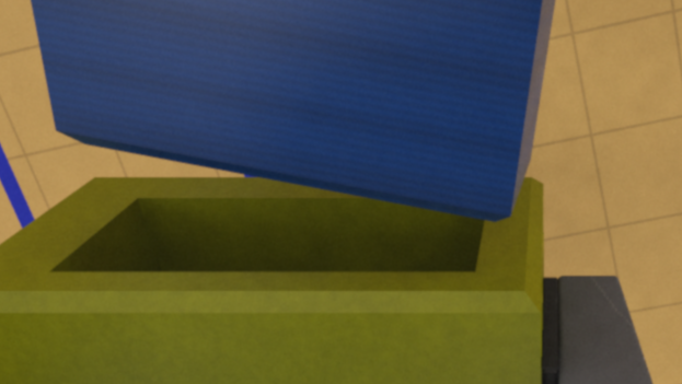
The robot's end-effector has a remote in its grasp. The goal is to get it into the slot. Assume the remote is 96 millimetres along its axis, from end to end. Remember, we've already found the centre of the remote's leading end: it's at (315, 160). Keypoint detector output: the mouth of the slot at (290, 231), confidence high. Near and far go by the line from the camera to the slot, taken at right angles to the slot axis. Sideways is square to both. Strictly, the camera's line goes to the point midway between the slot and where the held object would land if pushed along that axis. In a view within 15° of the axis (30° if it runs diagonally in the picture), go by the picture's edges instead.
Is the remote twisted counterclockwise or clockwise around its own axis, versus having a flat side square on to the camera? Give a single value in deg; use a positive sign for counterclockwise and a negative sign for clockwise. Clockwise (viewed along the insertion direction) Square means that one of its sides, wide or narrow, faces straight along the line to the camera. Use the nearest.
-20.7
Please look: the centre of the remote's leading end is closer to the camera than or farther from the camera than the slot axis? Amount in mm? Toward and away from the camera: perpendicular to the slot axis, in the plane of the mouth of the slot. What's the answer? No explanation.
Closer, 7.7 mm
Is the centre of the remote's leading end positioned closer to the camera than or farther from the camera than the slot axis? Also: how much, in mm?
Closer, 7.7 mm
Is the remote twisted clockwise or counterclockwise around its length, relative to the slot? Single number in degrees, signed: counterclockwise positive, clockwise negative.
-5.3
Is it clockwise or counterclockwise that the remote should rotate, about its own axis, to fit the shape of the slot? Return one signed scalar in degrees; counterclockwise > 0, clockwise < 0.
+5.3
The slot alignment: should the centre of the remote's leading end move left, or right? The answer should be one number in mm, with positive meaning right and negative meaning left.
-3.5
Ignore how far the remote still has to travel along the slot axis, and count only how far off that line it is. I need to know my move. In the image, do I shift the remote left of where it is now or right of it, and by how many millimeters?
Left of it, 3.5 mm
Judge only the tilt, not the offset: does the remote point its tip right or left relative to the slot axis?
Left
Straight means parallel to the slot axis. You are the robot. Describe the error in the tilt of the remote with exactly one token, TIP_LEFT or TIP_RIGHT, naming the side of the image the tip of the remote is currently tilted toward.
TIP_LEFT
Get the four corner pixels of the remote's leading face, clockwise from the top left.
(85, 144), (161, 108), (513, 174), (495, 221)
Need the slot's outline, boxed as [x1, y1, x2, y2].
[49, 198, 488, 271]
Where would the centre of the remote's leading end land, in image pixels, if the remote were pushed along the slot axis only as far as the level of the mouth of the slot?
(333, 259)
